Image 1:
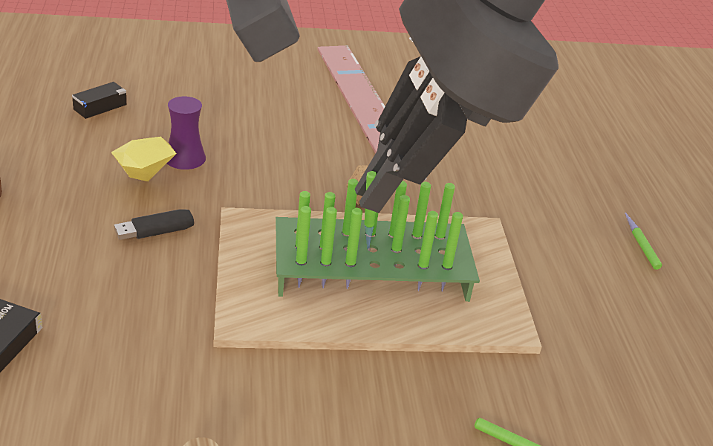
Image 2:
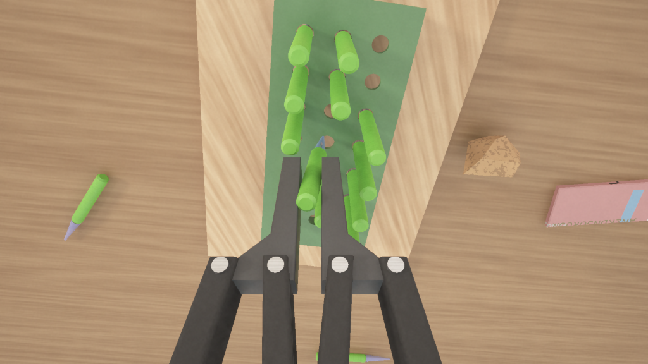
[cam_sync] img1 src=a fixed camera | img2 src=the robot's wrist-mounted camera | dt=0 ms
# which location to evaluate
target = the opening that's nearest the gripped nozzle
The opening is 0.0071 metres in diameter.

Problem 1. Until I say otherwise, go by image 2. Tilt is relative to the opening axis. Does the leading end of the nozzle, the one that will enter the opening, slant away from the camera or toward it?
away

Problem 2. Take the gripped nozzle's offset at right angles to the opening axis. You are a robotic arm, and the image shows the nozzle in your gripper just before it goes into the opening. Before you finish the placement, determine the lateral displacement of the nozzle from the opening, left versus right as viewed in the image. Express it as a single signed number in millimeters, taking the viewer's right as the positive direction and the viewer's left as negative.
-1.8 mm

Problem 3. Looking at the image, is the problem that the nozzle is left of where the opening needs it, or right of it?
It's left of it.

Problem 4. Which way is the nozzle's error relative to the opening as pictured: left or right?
Left

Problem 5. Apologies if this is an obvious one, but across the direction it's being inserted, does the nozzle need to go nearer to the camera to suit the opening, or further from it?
further

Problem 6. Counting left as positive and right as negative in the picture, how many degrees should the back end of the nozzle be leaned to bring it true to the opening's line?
-5°

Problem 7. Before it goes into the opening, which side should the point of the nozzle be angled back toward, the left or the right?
It should be angled back toward the left.

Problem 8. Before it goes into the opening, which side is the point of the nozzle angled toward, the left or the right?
It's angled toward the right.
